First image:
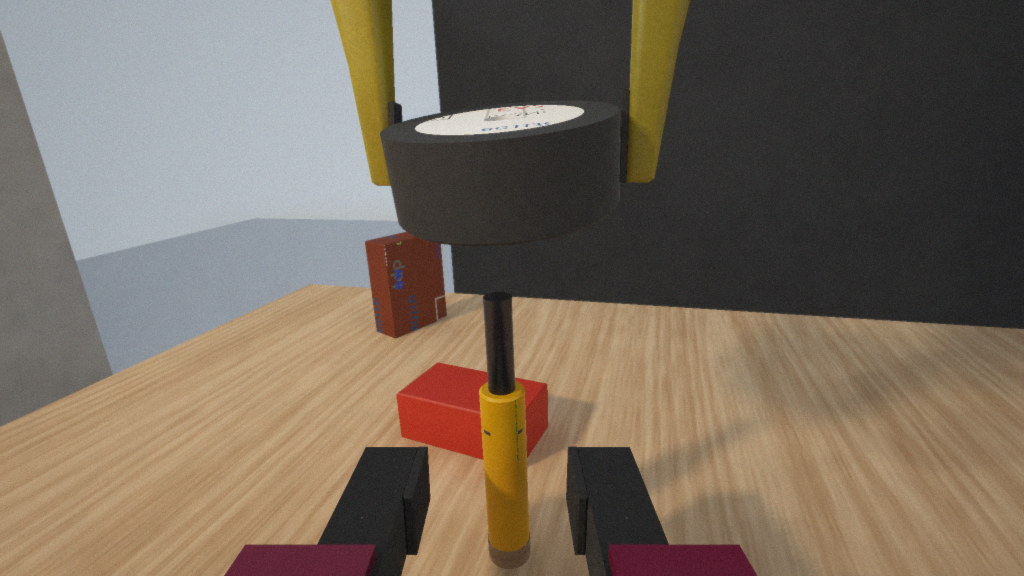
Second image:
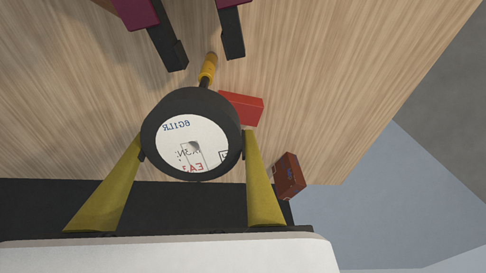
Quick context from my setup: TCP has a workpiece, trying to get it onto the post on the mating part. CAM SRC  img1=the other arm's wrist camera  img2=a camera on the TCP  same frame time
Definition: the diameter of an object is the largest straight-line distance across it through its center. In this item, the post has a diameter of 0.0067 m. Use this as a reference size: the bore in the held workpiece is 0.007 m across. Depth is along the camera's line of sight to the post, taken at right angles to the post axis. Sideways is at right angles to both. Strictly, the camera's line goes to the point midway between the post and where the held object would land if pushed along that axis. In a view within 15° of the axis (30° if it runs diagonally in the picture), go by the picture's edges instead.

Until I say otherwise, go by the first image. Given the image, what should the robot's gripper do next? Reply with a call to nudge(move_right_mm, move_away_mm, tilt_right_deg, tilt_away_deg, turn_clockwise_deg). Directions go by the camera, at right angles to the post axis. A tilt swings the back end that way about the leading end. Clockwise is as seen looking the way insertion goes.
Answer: nudge(-3.5, -11.5, 4, 9, 0)
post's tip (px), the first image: [497, 296]
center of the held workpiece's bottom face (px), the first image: [508, 205]
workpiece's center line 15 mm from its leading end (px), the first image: [501, 142]
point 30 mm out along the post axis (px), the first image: [490, 163]
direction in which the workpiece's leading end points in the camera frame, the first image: [0.09, 0.89, 0.45]
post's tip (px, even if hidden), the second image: [200, 95]
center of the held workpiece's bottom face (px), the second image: [198, 127]
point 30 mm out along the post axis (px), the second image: [193, 122]
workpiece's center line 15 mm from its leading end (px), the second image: [194, 141]
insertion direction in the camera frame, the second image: [-0.03, -0.66, 0.75]
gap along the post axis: 19.1 mm
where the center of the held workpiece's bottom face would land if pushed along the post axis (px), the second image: [202, 110]
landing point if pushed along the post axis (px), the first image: [511, 281]
